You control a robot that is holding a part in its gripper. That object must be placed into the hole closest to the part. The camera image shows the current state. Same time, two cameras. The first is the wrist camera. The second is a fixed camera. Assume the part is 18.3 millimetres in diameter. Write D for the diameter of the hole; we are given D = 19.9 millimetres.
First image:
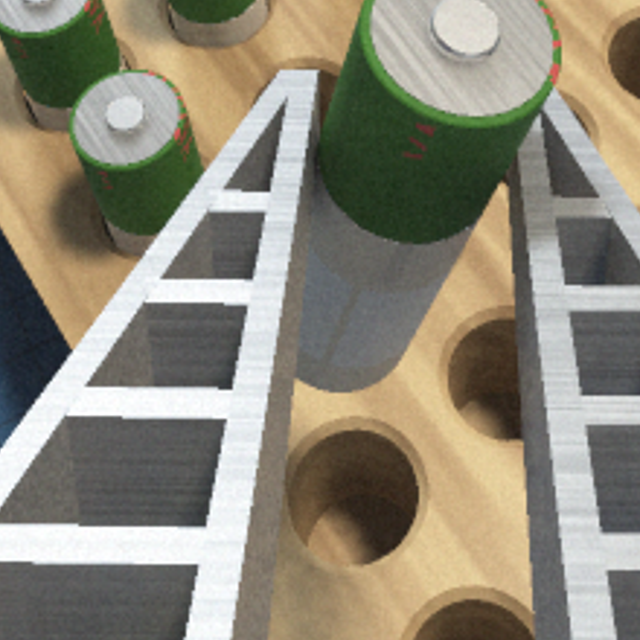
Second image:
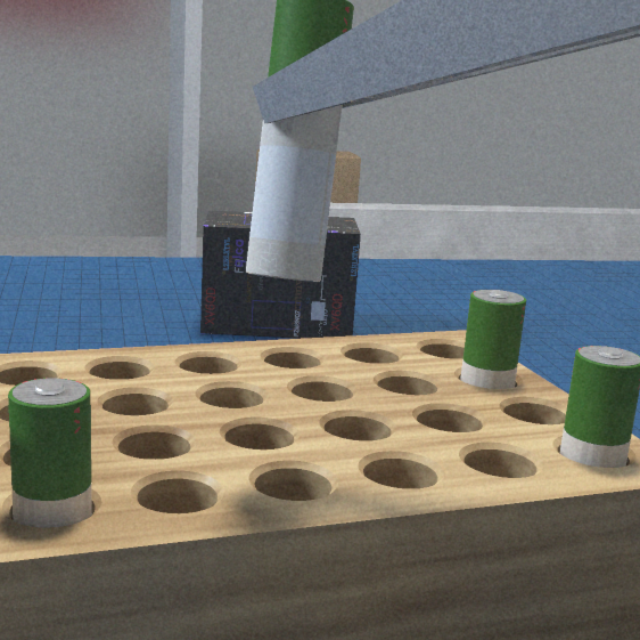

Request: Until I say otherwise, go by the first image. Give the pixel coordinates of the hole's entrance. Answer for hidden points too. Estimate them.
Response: (353,493)

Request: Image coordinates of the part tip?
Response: (338,319)

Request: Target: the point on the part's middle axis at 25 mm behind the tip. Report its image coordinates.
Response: (376,232)

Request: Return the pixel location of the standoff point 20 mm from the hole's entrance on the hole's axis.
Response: (345,451)

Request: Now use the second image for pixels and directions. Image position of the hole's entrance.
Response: (293,479)

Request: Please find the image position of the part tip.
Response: (283,277)

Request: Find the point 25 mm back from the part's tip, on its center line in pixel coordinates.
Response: (295,173)

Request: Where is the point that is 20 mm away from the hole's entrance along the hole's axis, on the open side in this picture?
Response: (298,407)

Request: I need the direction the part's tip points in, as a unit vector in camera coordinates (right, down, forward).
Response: [-0.12, 0.99, 0.10]

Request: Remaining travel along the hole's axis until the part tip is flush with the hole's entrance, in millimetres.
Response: 52.4 mm

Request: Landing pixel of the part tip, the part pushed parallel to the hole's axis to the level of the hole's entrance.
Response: (272,474)

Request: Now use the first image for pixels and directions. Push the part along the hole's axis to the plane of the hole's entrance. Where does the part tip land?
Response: (358,452)

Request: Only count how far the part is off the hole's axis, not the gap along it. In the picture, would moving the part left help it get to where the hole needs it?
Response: Yes

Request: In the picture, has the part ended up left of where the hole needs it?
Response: No

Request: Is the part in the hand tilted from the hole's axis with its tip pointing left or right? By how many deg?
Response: 13° left

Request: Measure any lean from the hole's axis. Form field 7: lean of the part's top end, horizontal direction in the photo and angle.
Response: Right, 13°

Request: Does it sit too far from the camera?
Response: Yes.

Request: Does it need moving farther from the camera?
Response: No.

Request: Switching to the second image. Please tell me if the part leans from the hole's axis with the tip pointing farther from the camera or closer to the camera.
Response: Closer

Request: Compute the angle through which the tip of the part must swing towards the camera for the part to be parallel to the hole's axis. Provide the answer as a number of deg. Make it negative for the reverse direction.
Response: -13
